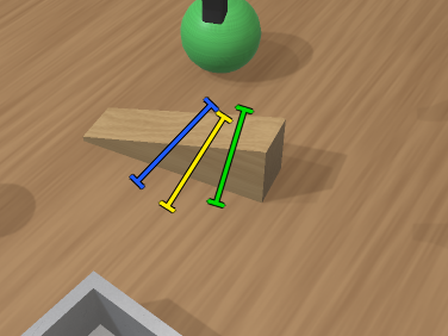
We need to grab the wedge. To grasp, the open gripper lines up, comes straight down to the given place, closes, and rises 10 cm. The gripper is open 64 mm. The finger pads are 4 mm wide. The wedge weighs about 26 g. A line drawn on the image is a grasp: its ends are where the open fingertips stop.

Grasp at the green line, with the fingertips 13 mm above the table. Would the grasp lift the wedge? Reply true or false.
true
